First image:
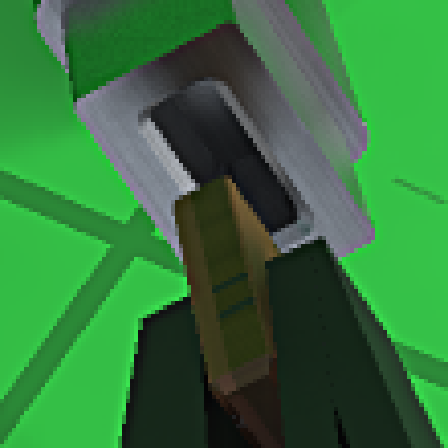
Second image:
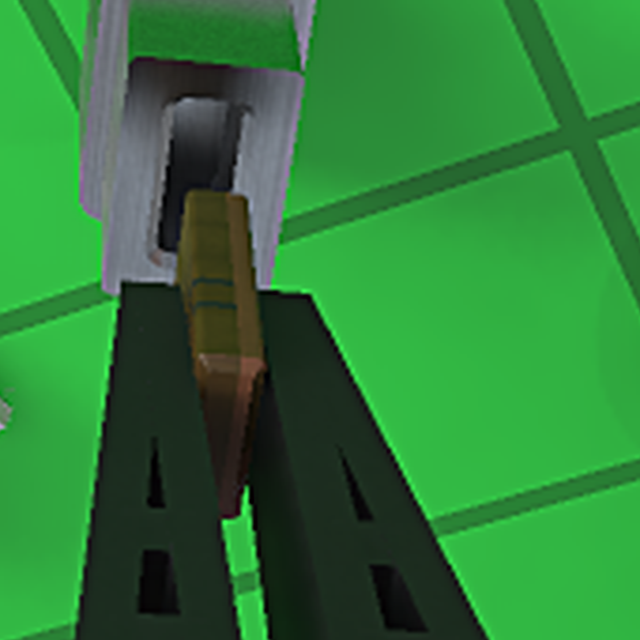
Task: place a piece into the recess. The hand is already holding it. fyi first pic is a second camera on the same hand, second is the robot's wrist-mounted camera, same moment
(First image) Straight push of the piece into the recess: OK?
Yes. It's lined up and straight, so guide it straight in.

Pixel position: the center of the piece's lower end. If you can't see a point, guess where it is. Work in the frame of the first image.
[244, 250]

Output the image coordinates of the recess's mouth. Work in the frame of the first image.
[227, 172]

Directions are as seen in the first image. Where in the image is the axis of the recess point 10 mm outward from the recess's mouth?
[248, 257]

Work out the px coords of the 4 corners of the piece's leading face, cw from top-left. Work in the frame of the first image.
[181, 198], [220, 178], [306, 301], [267, 320]

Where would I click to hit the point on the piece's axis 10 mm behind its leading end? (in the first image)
[267, 344]

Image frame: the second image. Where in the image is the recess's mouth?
[199, 186]

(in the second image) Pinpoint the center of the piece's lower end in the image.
[206, 261]

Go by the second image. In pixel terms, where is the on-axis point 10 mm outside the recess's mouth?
[205, 264]

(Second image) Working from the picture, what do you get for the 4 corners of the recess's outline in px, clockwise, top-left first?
[176, 103], [246, 110], [222, 265], [155, 258]

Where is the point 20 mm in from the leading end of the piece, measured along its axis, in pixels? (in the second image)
[219, 444]

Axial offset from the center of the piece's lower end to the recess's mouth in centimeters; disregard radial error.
0.9 cm

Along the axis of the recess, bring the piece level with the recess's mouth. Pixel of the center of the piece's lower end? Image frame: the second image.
[200, 188]

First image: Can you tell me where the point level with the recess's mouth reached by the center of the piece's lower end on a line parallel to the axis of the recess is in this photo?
[224, 171]
